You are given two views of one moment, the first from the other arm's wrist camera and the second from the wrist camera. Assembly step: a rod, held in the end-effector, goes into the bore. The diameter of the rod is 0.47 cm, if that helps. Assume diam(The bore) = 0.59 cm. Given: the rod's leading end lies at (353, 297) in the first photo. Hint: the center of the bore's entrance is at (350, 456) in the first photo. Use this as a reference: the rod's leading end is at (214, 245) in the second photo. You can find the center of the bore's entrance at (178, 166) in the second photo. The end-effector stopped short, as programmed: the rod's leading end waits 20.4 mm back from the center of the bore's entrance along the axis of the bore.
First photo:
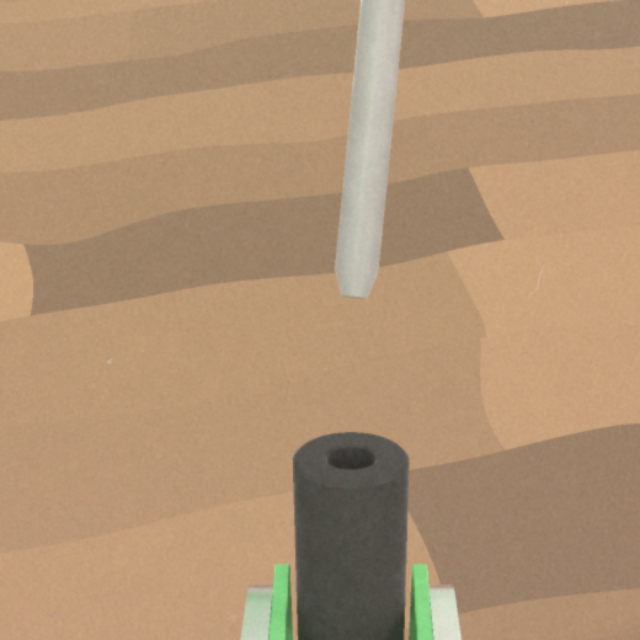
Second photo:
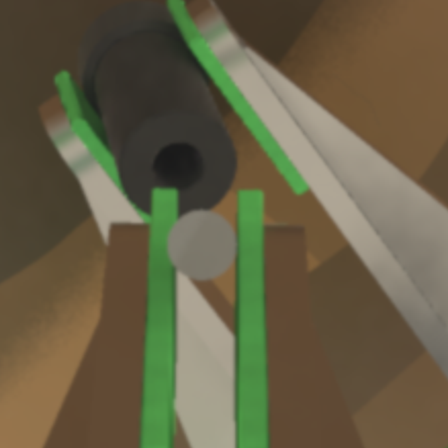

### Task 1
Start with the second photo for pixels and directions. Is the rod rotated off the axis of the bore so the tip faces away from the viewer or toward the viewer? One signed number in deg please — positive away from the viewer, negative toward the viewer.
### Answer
25

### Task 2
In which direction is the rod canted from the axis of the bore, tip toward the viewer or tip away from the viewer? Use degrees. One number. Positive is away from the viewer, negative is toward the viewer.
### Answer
25

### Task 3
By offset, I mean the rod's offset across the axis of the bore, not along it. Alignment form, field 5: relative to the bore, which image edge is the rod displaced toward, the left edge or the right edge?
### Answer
Right edge

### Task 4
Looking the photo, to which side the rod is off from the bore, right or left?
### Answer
Right

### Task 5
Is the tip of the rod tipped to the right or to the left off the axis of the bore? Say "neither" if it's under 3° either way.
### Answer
neither

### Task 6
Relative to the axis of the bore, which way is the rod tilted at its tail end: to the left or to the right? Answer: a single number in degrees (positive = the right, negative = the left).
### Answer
-1

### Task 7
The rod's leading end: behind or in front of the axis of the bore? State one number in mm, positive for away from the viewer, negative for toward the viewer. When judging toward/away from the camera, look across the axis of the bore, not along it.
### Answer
1.3
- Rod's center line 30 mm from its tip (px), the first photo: (381, 18)
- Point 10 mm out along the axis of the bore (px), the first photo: (350, 379)
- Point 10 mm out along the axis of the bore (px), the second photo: (190, 199)
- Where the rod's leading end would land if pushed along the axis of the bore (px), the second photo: (187, 174)
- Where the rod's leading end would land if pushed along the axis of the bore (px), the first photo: (353, 462)

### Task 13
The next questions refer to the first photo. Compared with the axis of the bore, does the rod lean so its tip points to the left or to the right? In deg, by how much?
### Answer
Left, 6°
